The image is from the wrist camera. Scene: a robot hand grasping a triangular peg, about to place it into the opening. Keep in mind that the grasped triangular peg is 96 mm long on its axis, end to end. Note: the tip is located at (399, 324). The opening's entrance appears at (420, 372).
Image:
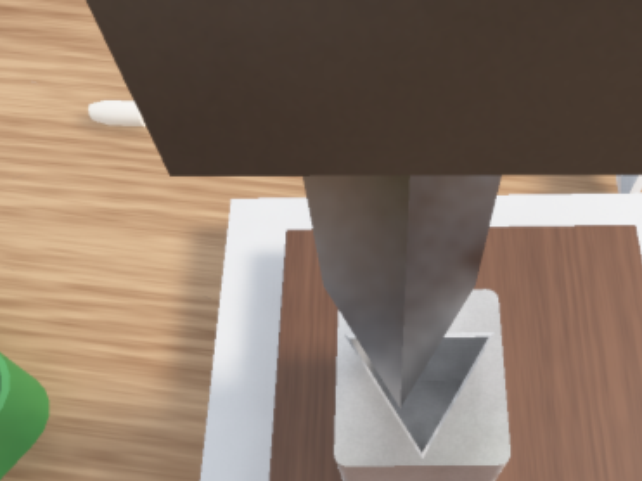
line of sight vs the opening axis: 25°
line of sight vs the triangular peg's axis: 29°
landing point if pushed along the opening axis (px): (399, 357)
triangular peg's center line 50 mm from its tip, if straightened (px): (400, 142)

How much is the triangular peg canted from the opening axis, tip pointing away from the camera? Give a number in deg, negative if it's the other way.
0

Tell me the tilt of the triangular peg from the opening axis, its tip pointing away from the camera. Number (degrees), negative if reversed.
0

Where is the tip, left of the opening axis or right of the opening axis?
left

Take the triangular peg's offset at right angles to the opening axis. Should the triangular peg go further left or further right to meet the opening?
right

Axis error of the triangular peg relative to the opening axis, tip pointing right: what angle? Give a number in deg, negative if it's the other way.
-1

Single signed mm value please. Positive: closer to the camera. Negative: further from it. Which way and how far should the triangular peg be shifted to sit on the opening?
4
